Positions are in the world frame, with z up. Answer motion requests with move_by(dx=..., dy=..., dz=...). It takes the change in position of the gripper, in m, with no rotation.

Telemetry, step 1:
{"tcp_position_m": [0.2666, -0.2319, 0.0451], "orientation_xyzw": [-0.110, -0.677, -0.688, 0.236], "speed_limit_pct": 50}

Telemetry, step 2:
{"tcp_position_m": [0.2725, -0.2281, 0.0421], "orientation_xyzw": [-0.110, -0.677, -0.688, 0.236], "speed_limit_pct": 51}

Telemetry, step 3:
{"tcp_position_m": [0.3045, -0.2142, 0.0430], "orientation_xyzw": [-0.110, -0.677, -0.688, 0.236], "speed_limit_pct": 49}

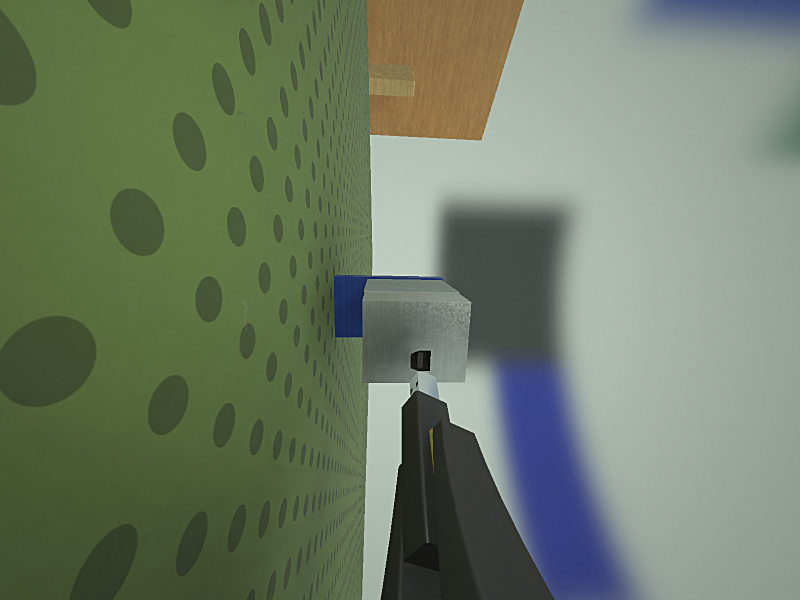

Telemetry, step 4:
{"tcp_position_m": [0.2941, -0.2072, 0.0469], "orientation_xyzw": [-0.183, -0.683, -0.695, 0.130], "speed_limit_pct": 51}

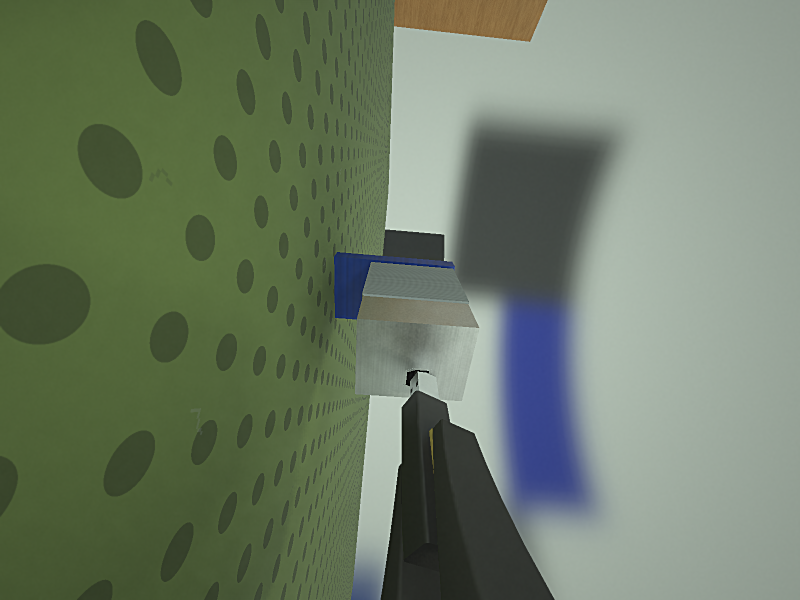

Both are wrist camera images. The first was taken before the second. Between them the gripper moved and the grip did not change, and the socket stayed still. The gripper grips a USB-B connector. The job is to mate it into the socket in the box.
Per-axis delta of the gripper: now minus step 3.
[-0.0104, 0.0070, 0.0039]
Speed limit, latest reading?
51%
